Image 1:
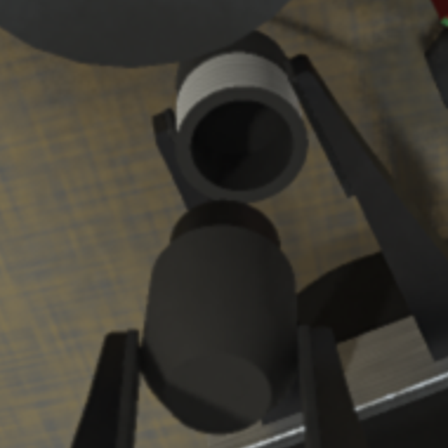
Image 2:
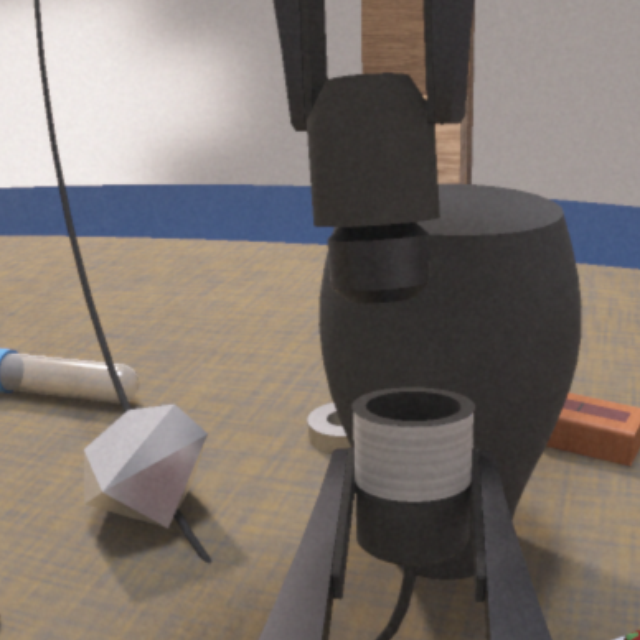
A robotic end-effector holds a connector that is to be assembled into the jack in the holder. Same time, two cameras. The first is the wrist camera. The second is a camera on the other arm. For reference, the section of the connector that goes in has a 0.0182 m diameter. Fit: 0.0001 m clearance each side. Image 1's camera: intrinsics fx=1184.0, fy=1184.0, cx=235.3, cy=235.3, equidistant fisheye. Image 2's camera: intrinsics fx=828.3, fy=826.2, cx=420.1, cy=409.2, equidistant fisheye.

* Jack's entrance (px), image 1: (242, 146)
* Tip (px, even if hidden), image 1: (225, 238)
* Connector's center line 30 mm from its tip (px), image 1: (219, 350)
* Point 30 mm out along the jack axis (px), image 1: (252, 236)
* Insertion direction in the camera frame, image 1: [-0.05, -0.53, 0.84]
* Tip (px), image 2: (381, 297)
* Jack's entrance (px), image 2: (413, 405)
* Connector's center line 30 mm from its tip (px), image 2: (371, 132)
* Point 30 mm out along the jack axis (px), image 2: (414, 250)
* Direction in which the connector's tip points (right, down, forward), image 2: [0.06, 0.96, 0.29]
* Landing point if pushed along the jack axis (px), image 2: (382, 411)
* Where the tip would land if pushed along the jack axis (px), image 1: (220, 173)

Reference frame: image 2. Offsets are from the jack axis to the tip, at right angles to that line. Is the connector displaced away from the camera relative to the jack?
No

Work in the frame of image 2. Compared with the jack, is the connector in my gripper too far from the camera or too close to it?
It's too close to the camera.

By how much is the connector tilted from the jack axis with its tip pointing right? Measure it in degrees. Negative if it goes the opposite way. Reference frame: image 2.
4

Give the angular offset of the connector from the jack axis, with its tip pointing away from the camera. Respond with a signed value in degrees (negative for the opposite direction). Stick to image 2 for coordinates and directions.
-2
